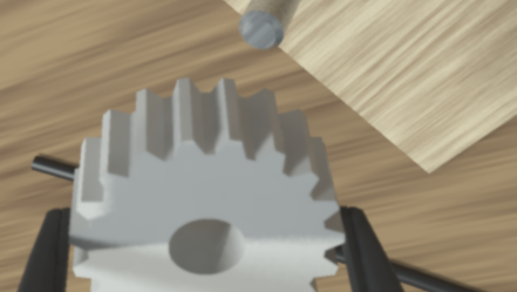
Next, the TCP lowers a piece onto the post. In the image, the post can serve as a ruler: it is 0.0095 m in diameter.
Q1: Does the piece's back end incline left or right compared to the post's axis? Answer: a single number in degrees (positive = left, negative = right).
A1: -18.9
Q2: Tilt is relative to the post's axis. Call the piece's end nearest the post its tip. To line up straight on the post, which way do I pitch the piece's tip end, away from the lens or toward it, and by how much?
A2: Toward the lens, 8.5°
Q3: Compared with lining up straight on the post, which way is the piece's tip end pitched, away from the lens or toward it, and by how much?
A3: Away from the lens, 8.5°
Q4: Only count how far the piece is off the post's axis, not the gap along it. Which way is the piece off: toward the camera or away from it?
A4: Away from the camera, 2.1 mm.
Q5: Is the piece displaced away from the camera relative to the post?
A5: Yes
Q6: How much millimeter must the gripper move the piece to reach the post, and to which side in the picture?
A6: 2.5 mm to the left
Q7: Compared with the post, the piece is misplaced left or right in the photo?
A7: Right
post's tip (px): (259, 34)
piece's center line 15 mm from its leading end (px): (206, 243)
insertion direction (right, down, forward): [0.33, -0.53, 0.78]
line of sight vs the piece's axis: 41.0 degrees
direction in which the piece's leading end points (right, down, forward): [-0.02, -0.54, 0.84]
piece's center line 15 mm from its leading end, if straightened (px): (173, 241)
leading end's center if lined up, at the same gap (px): (193, 166)
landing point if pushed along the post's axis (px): (266, 47)
